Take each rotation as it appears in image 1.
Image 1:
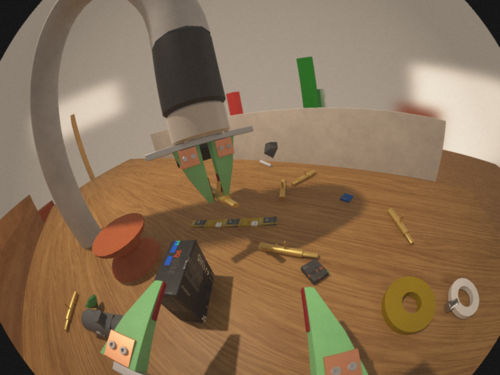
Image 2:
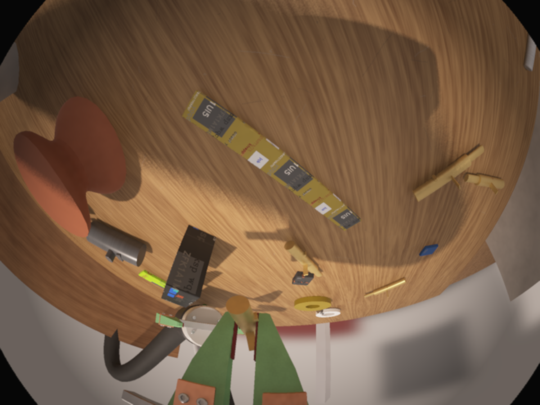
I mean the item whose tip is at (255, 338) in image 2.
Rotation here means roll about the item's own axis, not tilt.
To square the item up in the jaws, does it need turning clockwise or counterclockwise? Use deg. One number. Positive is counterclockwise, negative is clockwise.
14.1
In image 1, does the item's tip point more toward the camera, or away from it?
toward
